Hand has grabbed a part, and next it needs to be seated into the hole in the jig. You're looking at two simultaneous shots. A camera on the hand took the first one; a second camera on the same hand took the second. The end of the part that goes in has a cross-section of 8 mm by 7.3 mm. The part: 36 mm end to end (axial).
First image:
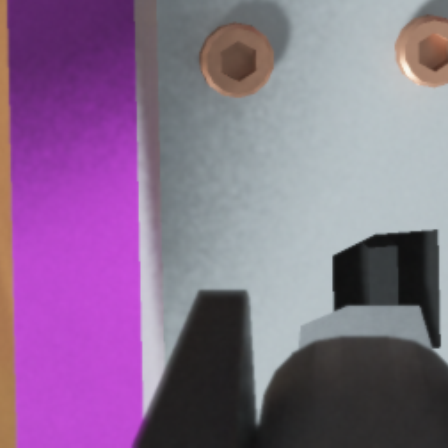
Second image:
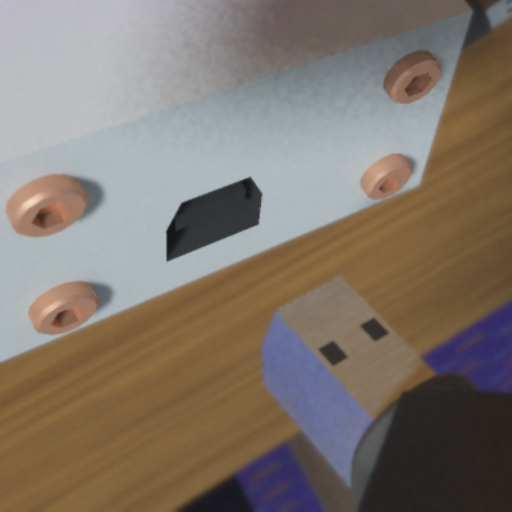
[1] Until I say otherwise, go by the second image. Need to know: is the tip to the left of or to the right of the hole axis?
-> Right
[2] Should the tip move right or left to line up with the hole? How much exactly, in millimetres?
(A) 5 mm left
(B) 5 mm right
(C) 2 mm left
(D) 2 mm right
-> C
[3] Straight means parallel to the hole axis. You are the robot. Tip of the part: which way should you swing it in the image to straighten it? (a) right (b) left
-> a
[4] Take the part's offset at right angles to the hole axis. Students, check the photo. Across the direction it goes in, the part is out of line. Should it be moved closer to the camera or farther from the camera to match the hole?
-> Farther
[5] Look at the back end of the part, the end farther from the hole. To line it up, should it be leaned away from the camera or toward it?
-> Away
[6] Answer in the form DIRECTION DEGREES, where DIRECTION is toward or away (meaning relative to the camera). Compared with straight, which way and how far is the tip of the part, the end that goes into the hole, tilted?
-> away 11
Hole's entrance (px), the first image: (386, 293)
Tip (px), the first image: (360, 371)
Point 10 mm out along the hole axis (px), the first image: (426, 334)
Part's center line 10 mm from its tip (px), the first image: (363, 419)
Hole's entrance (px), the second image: (215, 217)
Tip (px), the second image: (307, 324)
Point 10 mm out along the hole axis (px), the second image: (270, 308)
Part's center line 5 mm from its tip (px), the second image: (346, 368)
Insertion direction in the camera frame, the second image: [-0.57, -0.70, 0.43]
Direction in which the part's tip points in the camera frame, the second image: [-0.67, -0.52, 0.54]
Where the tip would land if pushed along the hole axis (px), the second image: (215, 176)
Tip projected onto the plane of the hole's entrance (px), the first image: (308, 301)
